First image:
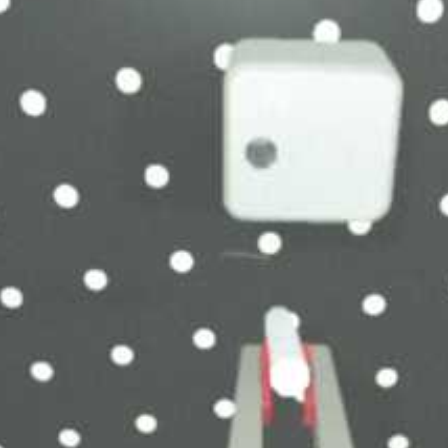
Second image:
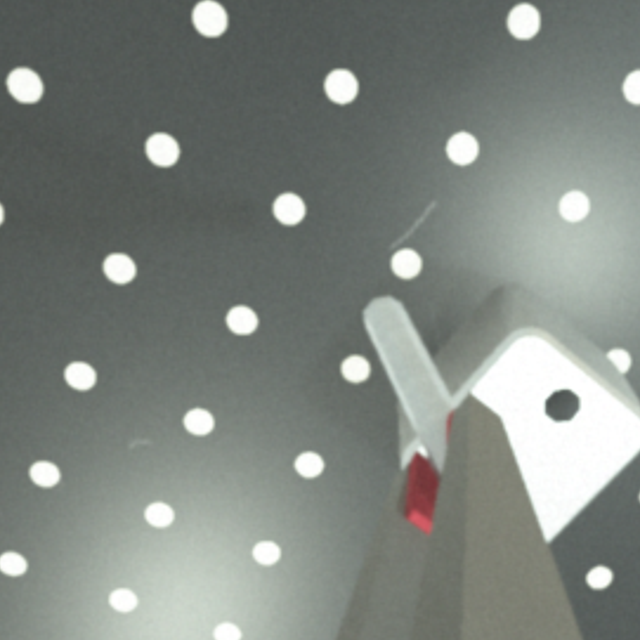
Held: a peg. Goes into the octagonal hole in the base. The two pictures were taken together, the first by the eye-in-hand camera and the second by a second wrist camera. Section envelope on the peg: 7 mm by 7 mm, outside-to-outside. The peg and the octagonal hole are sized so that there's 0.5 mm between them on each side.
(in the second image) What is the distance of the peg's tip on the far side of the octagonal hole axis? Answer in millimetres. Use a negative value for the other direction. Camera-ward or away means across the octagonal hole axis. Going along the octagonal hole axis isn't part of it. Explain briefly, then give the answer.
The second image: leading end at (383,314), octagonal hole at (562,405)
The first image: leading end at (278,321), octagonal hole at (261,153)
Let g be the gap along the axis, d the offset away from the second image's camera, and s the offset to the right in the second image
s ≈ -29.4 mm
In the second image it looks -28.2 mm out along the axis: 0.45 g + 0.88 d + 0.15 s = -28.2
In the first image it looks 43.5 mm out along the axis: 0.3 g - 0.75 d - 0.59 s = 43.5
Solving: g = 8.6 mm, d = -31.4 mm
=> -31.4
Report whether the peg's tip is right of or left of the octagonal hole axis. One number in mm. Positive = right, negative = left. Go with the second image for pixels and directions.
-29.4
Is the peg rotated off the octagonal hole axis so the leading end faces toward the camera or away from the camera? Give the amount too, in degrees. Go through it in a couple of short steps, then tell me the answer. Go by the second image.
If it were straight, the peg would be seen about 19° from end-on
It's seen about 33° from end-on
Its tail end leans 33 - 19 = 14° away from the camera, so its leading end points toward the camera
=> toward, 14 deg
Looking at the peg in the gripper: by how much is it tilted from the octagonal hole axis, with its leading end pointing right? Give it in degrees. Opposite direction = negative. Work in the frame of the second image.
-10
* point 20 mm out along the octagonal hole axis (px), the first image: (261,179)
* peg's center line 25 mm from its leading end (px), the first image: (282,339)
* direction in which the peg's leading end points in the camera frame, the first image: [-0.01, -0.22, 0.98]
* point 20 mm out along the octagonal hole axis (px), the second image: (580,449)
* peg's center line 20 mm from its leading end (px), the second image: (412,373)
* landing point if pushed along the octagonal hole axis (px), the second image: (383,299)
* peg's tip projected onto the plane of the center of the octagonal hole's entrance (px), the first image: (277,306)
